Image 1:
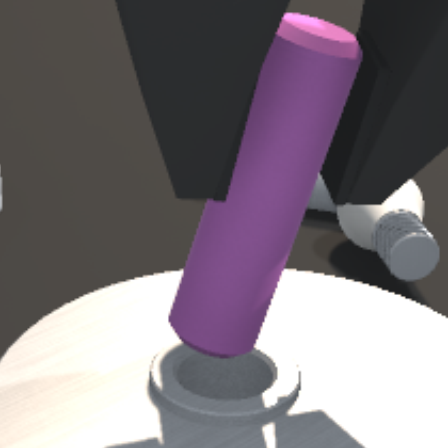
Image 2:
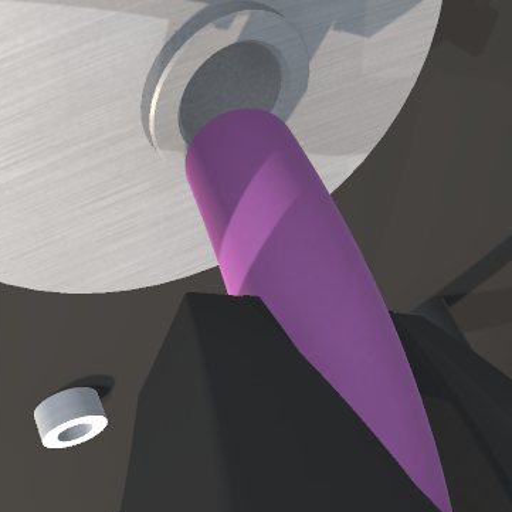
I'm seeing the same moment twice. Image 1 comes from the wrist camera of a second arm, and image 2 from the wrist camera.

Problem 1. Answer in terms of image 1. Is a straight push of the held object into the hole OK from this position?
Not yet. Tilt the held object's rear end 16° left and 4° towards the camera, pivoting on its tip. Shift the held object 3.1 mm right and 5.8 mm towards the camera. Then guide it straight in.

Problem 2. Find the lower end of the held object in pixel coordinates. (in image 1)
(208, 338)

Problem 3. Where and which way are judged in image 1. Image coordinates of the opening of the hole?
(225, 370)

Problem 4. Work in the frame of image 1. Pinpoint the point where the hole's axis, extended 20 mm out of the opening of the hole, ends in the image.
(228, 272)

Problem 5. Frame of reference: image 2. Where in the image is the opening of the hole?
(236, 100)

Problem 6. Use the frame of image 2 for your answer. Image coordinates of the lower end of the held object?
(236, 152)

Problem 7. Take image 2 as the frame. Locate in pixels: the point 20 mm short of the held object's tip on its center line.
(287, 258)

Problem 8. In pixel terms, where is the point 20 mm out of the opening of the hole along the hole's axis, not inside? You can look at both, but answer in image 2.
(326, 208)

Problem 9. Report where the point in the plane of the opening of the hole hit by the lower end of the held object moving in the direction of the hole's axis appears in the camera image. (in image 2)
(226, 139)

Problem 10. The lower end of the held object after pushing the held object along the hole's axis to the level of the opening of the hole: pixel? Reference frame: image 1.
(208, 352)
